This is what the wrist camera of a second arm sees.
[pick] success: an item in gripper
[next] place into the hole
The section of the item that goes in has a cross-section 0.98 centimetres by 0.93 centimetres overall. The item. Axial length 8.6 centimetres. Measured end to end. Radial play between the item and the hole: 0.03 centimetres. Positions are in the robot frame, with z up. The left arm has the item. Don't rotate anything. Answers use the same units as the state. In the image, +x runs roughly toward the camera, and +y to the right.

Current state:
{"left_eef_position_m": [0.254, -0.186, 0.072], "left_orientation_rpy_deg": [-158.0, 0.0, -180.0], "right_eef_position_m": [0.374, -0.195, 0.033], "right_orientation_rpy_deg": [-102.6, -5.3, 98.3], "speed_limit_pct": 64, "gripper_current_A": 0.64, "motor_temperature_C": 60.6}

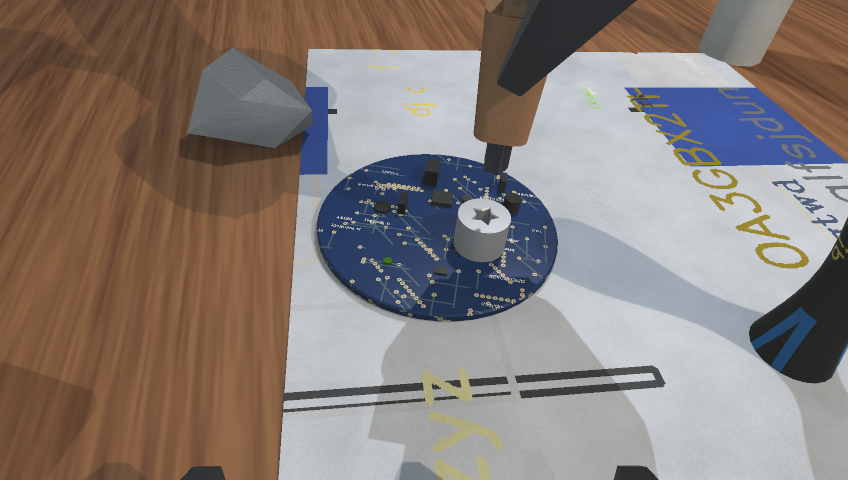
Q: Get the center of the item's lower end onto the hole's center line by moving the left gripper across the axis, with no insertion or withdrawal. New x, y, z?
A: [0.254, -0.186, 0.072]
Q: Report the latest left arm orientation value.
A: [-158.0, 0.0, -180.0]
